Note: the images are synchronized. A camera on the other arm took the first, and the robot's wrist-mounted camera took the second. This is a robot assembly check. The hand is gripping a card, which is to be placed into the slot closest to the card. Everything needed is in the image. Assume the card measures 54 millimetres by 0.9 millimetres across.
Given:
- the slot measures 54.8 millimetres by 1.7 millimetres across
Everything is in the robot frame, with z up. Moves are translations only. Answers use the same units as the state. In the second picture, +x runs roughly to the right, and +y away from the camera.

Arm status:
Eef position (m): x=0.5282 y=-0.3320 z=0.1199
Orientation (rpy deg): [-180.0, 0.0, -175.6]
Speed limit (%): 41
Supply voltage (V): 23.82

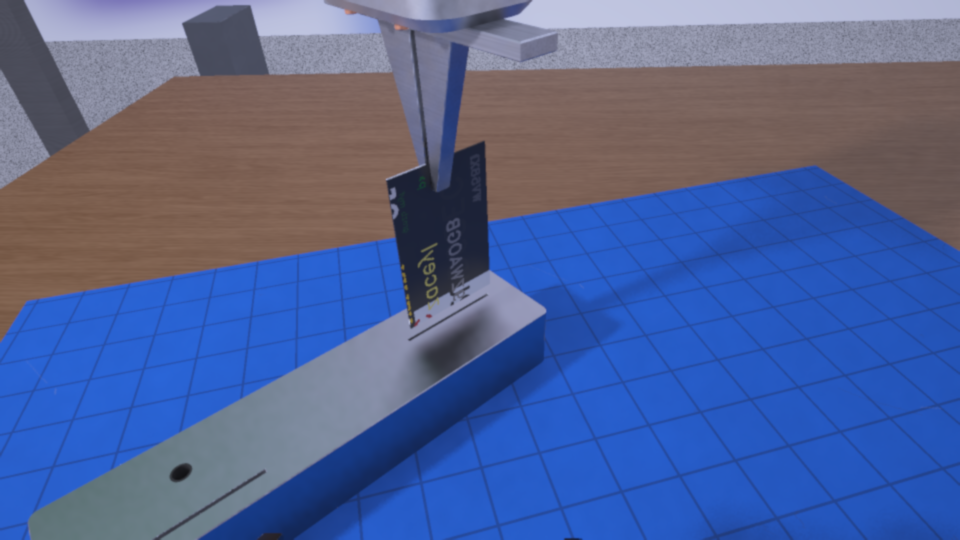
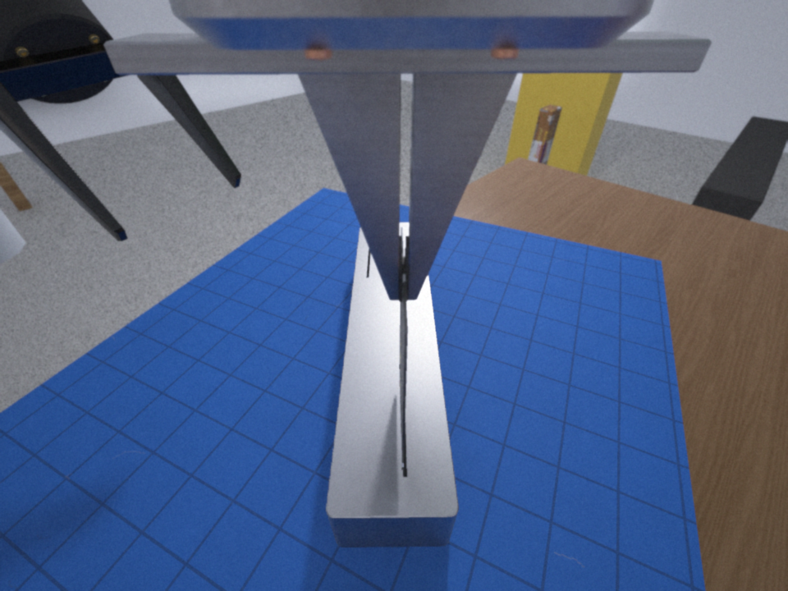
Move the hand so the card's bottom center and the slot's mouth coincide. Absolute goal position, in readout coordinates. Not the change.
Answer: x=0.5294 y=-0.3308 z=0.1118
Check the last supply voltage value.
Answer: 23.82 V
